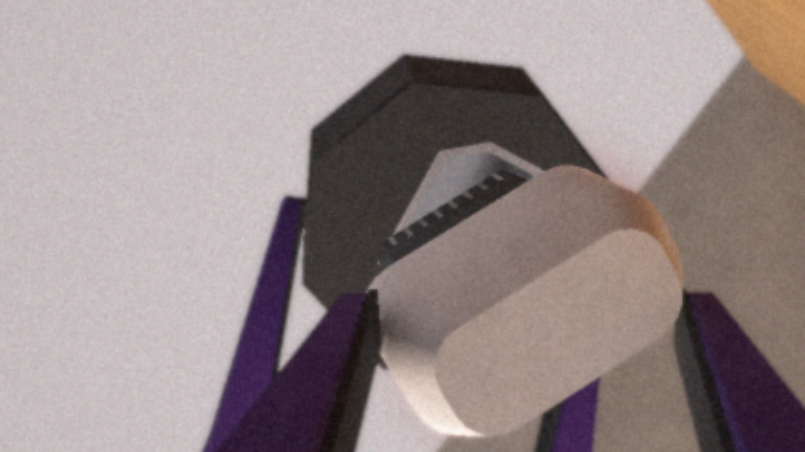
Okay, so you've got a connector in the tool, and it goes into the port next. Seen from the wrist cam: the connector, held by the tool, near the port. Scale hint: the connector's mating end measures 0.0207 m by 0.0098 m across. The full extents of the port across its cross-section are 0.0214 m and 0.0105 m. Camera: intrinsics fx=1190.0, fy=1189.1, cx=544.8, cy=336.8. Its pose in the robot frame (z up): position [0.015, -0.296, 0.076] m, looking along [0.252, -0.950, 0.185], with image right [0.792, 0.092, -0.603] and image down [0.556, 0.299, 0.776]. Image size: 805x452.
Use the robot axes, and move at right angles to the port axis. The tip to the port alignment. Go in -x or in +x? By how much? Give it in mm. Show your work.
Move right ≈ -0.6 mm, along [0.59, -0.05, -0.81]
Move away from the camera ≈ 5.7 mm, along [0.80, -0.13, 0.59]
x: -0.6 × 0.59 + 5.7 × 0.8 = 4.2 mm
Final answer: 4.2 mm +x

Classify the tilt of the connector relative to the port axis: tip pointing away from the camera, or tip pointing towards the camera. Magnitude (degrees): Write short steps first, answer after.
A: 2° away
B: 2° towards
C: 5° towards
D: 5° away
Tip at (463, 244)
30 mm back along its center line: (547, 321)
If it were straight, that would be at (504, 365)
The difference has a component of 26.2 px towards the camera
At about 11.05 px/mm, that's 26.2 / 11.05 = 2.4 mm
Its tail end leans asin(2.4 / 30) = 5° that way, so its tip points away from the camera
Final answer: D

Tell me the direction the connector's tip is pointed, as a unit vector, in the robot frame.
[-0.15, -0.98, 0.13]

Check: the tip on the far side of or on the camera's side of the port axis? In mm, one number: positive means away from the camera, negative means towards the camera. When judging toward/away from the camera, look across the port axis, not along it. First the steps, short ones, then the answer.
Tip at (463, 244), port at (453, 230)
Gap along the axis ≈ 21.3 mm
Pushed straight in, it lands at (444, 186)
Its miss has a component of 45.0 px towards the camera
Scale that way ≈ 7.86 px/mm
Offset = 45.0 / 7.86 = 5.7 mm
Final answer: -5.7

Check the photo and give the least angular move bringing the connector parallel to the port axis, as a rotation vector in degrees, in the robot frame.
[10, -1, 1]

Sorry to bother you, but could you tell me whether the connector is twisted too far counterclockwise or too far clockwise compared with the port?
Clockwise

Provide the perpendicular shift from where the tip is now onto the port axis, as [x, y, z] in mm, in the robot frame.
[4.2, -0.7, 3.9]
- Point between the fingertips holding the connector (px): (527, 318)
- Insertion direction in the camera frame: [-0.17, -0.40, 0.90]
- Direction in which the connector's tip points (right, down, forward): [-0.29, -0.28, 0.92]
